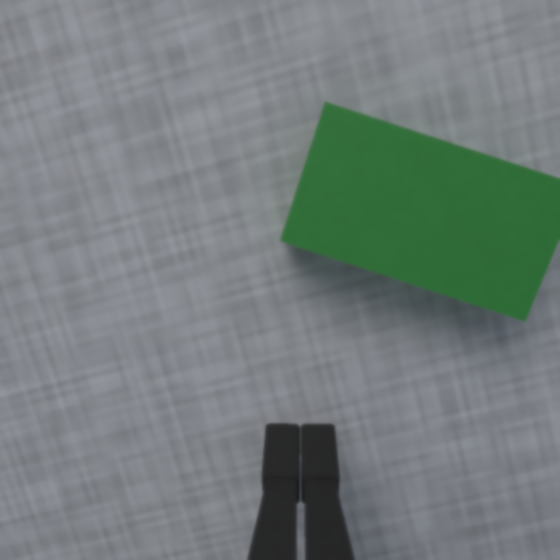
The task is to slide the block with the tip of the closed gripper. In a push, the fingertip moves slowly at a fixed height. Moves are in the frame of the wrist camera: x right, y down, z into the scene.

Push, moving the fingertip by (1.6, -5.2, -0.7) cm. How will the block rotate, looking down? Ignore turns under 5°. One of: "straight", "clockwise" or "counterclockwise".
clockwise

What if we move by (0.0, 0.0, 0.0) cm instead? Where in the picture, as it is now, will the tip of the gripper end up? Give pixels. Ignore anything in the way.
(301, 437)
